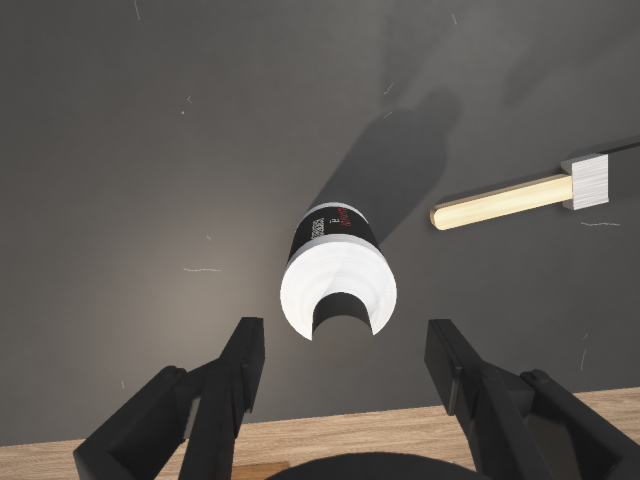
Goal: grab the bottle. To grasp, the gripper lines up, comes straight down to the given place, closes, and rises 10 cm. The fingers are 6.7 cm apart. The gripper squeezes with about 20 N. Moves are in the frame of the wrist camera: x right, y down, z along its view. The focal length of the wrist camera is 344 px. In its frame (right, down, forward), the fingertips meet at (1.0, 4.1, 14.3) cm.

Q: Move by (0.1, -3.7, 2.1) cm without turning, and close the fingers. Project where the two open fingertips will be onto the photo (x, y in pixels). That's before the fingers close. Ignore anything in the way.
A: (273, 248) and (414, 250)

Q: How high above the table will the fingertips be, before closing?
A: 12.4 cm

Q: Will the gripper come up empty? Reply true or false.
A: true
